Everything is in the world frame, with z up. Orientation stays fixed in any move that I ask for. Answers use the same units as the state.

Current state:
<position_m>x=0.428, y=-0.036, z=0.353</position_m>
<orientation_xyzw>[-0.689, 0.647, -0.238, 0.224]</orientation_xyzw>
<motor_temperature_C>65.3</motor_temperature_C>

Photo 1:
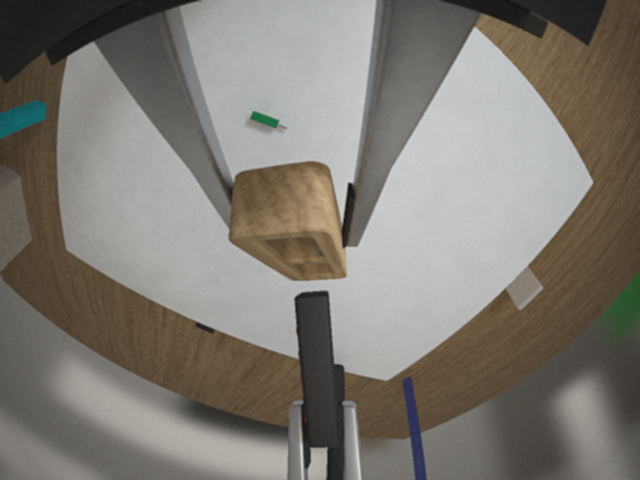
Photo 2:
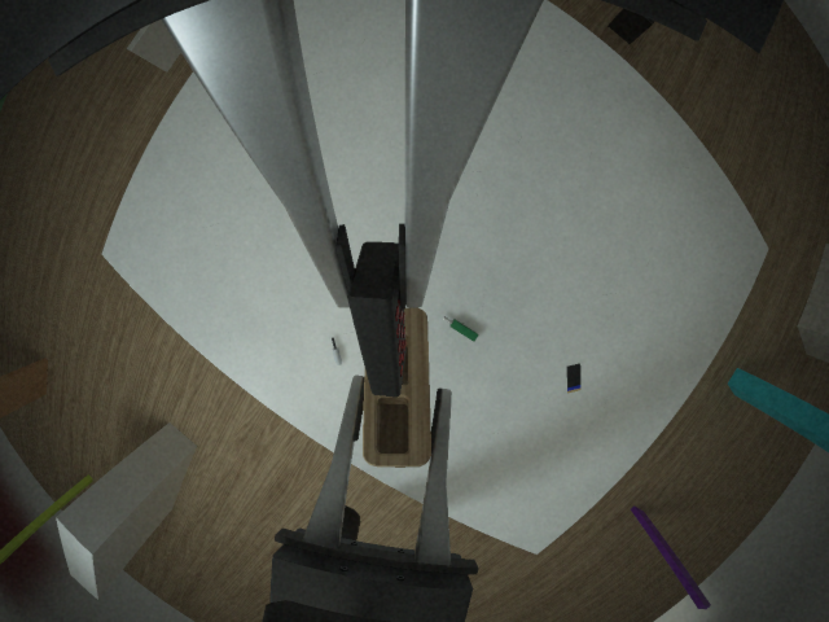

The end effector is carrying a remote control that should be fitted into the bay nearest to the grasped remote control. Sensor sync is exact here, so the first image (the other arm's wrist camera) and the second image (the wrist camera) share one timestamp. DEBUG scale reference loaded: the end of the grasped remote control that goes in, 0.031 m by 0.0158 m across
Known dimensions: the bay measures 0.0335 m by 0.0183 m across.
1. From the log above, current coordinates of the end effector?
x=0.428, y=-0.036, z=0.353
